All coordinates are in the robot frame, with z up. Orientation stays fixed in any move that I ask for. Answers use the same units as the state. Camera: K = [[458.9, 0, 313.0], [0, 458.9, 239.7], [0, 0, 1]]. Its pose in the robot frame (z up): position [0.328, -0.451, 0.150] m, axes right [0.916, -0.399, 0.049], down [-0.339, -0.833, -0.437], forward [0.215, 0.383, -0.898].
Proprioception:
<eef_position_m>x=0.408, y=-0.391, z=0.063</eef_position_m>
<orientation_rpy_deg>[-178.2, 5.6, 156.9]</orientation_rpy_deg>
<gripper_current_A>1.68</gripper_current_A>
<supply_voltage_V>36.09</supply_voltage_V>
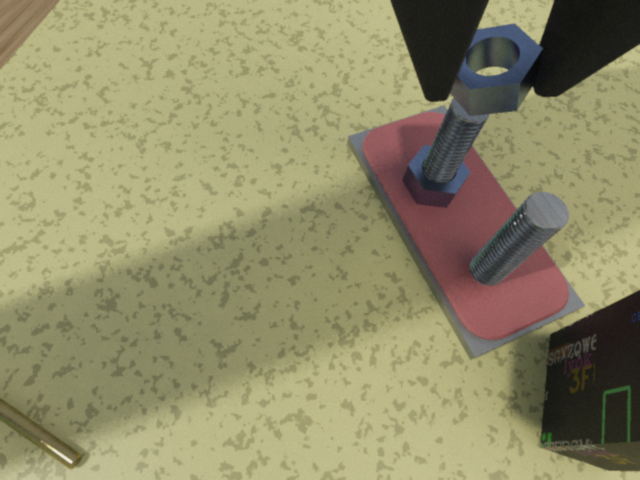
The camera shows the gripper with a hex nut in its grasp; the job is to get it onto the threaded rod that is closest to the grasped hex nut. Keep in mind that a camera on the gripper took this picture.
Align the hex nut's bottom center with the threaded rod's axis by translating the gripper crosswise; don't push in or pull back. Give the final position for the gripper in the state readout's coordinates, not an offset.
x=0.410, y=-0.387, z=0.063
